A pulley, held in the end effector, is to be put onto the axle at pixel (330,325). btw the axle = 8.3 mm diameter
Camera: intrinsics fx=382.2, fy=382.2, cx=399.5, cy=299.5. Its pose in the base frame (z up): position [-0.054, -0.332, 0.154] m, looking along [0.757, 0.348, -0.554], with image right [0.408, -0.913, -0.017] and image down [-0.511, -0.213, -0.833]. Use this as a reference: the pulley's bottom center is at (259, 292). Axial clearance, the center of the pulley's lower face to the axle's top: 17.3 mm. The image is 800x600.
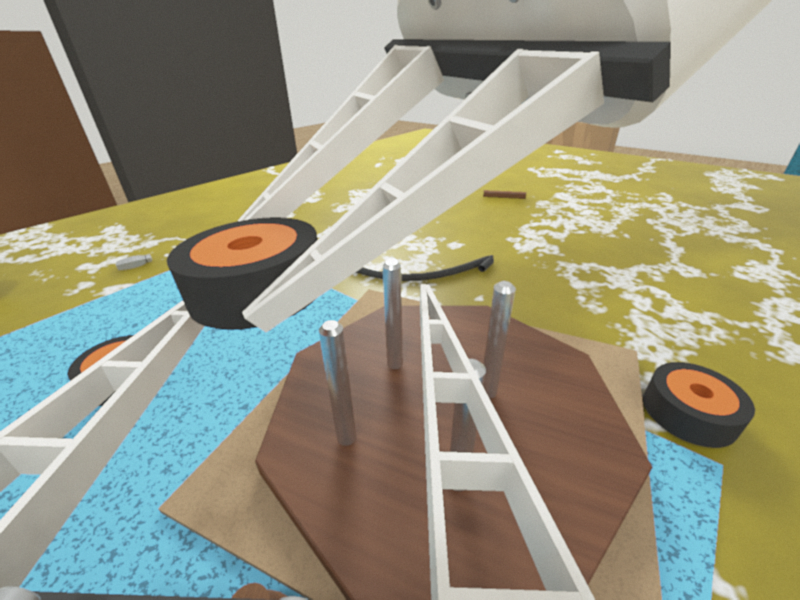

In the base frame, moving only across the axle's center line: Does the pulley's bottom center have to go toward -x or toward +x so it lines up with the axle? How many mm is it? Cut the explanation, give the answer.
+x, 12.8 mm
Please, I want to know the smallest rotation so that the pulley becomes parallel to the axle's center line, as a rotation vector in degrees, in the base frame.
[3, 0, 0]
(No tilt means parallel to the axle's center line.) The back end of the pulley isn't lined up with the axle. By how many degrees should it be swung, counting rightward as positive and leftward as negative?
+2°
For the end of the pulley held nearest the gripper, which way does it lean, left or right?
left
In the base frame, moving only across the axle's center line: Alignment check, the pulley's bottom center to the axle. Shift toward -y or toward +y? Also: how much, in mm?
-y, 14.5 mm
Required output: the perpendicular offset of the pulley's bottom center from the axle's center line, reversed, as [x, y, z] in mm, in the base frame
[12.8, -14.5, 0.0]
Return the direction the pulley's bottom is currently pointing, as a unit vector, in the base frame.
[0.00, -0.05, -1.00]
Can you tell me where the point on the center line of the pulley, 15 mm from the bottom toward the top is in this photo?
(246, 246)
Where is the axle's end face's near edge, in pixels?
(331, 329)
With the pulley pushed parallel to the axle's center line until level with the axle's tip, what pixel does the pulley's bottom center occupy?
(271, 336)
